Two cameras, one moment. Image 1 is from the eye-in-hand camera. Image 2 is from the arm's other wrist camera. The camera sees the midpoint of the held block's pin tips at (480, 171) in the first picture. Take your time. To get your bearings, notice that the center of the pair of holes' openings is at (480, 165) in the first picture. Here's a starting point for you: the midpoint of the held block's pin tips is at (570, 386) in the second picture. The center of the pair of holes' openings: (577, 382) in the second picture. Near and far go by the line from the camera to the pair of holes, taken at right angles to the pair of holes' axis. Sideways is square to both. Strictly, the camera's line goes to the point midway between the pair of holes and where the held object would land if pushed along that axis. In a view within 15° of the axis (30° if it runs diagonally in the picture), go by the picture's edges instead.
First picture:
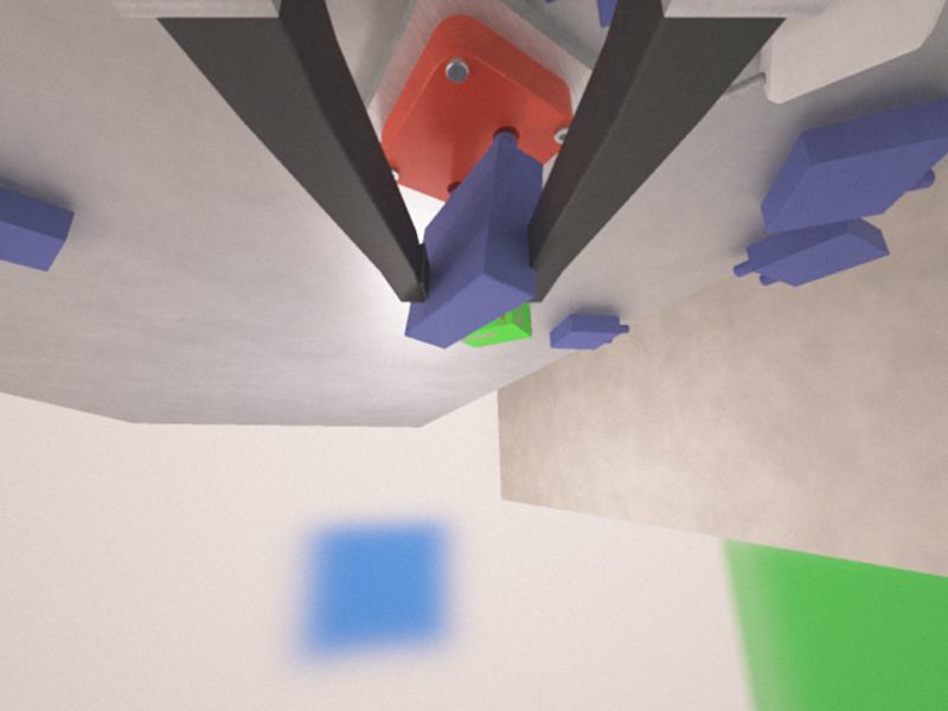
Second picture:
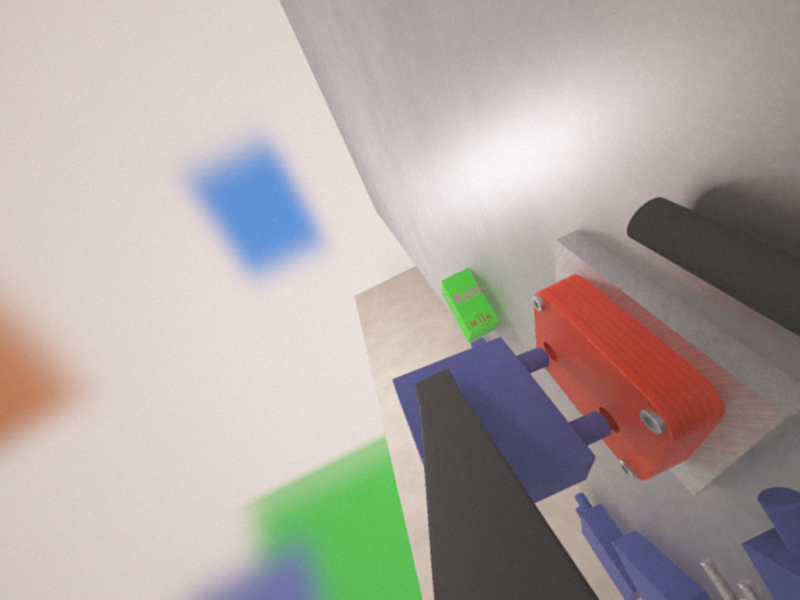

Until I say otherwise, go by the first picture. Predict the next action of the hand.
Swing the held block's rear end 7.2 degrees right and 5.8 degrees farther from the camera, pivoting on its tip. Roll it 2.3 degrees clockwise, as seen from its rear end. Then guide it straight in.
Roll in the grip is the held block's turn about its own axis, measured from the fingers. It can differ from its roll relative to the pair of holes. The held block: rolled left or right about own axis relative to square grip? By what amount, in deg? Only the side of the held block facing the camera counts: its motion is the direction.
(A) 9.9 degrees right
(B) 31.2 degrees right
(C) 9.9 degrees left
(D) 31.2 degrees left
B
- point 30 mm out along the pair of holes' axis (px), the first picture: (482, 235)
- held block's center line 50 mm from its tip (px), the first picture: (464, 286)
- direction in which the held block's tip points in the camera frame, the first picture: [0.11, -0.92, 0.38]
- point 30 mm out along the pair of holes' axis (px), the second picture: (505, 417)
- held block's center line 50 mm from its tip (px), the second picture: (449, 437)
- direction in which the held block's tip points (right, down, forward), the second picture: [0.93, -0.33, 0.12]
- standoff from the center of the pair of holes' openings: 2.9 mm
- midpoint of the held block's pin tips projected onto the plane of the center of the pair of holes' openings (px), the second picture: (577, 382)
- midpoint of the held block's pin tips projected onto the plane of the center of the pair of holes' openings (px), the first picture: (480, 165)
